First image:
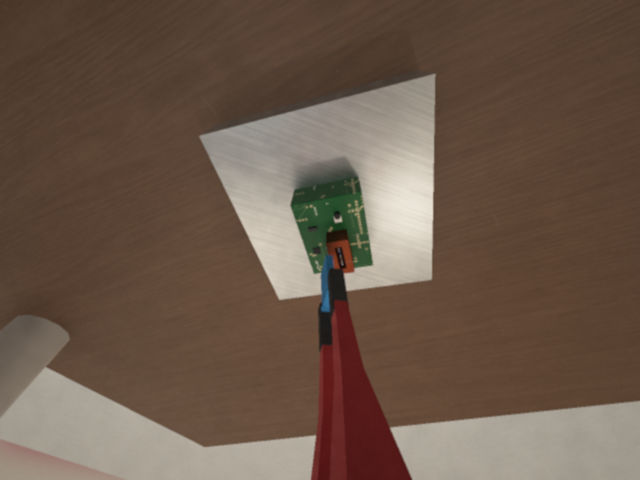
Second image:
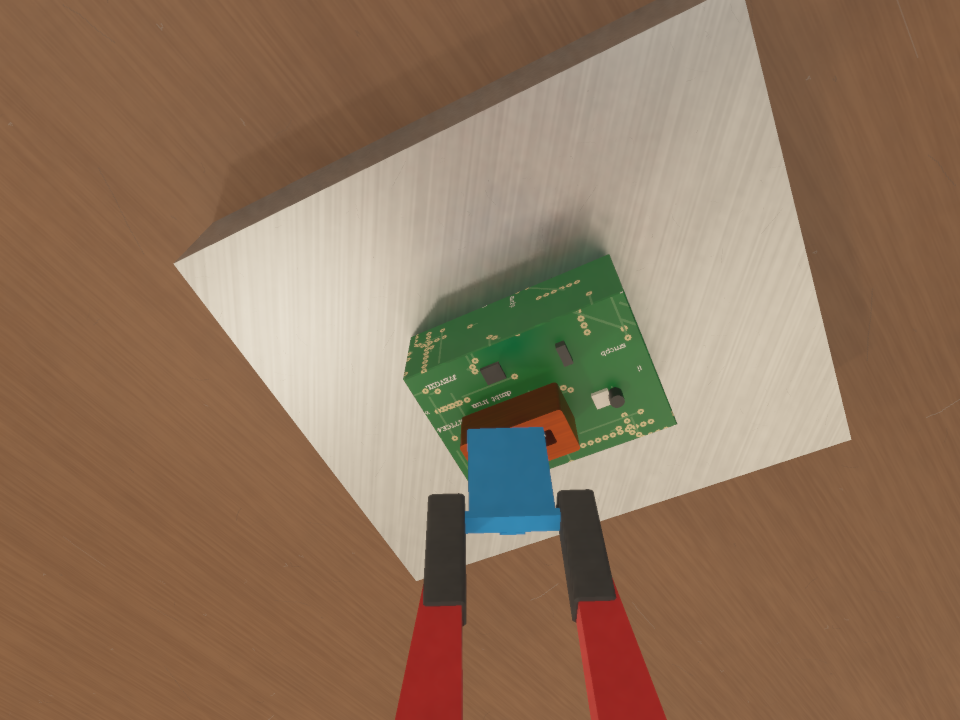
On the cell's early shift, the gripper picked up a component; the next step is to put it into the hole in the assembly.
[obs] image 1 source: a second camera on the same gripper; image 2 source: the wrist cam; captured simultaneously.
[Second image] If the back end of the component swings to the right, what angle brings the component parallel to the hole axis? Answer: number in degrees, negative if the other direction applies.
-1

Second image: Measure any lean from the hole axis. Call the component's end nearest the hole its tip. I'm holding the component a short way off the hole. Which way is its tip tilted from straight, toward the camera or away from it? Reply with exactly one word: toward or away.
toward

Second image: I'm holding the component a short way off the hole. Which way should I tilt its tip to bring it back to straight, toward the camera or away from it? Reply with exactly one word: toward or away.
away

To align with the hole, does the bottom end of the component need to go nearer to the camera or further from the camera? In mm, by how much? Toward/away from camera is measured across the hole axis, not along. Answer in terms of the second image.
9 mm further

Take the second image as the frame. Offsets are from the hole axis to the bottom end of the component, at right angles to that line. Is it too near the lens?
Yes

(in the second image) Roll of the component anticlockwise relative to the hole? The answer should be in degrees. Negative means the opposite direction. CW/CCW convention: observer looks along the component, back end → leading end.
-24

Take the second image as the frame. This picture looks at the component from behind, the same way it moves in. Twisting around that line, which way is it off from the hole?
Clockwise.

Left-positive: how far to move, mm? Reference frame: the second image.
-4 mm

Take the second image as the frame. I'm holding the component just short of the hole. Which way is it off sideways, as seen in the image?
Left.
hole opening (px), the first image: (340, 258)
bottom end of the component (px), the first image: (326, 265)
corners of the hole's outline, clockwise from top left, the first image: (334, 247), (341, 246), (346, 268), (339, 269)
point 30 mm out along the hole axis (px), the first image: (342, 292)
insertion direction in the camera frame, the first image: [0.04, -0.59, 0.81]
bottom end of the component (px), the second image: (505, 433)
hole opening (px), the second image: (519, 448)
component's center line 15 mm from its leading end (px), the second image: (508, 476)
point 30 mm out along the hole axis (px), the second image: (525, 531)
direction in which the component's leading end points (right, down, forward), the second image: [-0.02, -0.57, 0.82]
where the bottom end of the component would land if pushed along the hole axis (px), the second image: (504, 421)
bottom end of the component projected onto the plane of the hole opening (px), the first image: (326, 260)
